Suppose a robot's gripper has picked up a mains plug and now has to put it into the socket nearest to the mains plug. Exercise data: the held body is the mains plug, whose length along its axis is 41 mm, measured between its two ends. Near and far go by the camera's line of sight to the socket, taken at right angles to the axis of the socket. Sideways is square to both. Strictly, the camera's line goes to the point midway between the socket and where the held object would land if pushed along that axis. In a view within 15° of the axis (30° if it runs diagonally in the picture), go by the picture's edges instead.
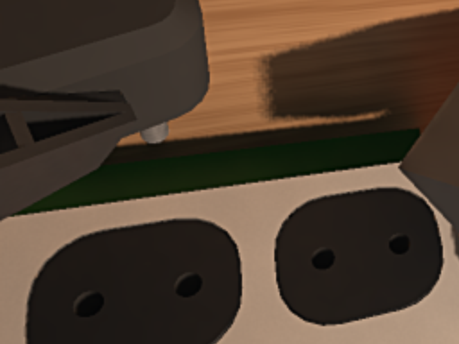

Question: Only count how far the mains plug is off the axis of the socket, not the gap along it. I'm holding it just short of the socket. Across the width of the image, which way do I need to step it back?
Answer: To the left.
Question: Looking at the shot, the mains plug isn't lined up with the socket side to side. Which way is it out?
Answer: Right
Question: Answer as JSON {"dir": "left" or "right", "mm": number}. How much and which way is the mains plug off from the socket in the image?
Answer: {"dir": "right", "mm": 4}
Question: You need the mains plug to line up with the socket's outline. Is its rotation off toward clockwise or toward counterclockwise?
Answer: It's off toward counterclockwise.
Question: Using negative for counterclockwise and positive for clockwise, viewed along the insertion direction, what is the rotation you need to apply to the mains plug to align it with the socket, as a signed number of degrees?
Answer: +20°
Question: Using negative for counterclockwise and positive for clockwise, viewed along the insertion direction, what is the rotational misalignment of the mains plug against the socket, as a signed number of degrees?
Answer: -20°
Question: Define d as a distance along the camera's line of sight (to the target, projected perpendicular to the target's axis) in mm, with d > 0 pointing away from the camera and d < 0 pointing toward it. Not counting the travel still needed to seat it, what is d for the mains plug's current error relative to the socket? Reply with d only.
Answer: 9
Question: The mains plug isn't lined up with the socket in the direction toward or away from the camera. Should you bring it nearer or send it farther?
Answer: Nearer
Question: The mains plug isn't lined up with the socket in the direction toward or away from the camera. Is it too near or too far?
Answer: Too far
